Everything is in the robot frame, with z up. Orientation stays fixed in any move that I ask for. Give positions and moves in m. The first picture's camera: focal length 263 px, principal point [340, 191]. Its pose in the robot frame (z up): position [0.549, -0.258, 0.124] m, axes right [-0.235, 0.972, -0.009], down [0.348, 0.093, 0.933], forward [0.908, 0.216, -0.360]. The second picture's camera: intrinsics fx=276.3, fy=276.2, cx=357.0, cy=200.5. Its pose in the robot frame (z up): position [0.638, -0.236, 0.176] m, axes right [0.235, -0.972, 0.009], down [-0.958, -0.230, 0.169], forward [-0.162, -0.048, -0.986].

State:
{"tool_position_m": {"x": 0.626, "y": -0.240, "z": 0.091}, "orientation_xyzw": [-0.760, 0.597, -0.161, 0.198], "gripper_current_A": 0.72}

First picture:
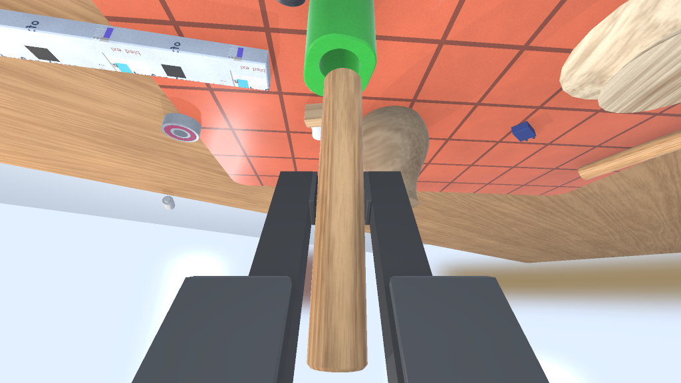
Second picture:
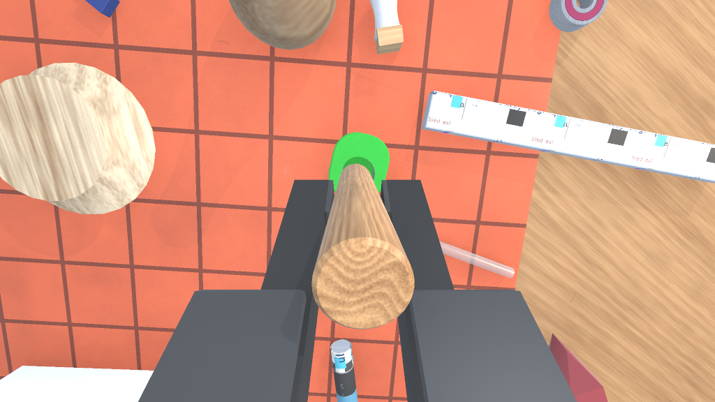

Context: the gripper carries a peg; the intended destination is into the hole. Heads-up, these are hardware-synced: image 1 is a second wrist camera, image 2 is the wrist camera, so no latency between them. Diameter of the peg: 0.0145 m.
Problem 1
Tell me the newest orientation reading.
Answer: [-0.760, 0.597, -0.161, 0.198]
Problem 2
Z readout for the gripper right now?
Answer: 0.091 m
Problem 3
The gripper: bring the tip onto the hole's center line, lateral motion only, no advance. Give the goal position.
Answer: {"x": 0.628, "y": -0.241, "z": 0.091}
